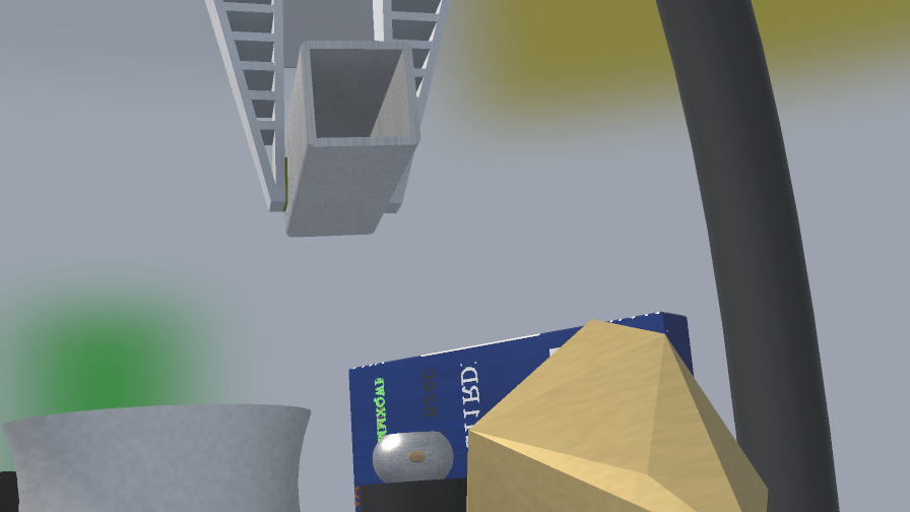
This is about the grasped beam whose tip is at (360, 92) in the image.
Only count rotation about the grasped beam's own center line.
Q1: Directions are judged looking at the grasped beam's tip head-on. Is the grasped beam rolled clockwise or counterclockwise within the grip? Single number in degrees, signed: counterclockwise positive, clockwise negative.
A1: +3
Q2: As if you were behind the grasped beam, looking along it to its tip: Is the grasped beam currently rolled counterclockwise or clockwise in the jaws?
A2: clockwise
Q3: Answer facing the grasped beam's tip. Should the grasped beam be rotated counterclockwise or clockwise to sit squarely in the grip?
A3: clockwise
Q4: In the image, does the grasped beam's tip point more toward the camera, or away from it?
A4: toward
